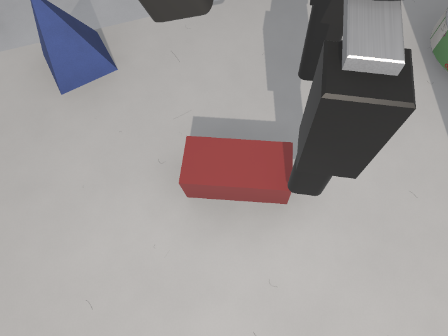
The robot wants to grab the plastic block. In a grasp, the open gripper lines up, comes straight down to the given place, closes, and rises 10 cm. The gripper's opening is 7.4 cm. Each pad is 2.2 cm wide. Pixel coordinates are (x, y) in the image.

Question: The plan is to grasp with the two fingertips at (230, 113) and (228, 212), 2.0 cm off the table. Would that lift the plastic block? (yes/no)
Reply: yes
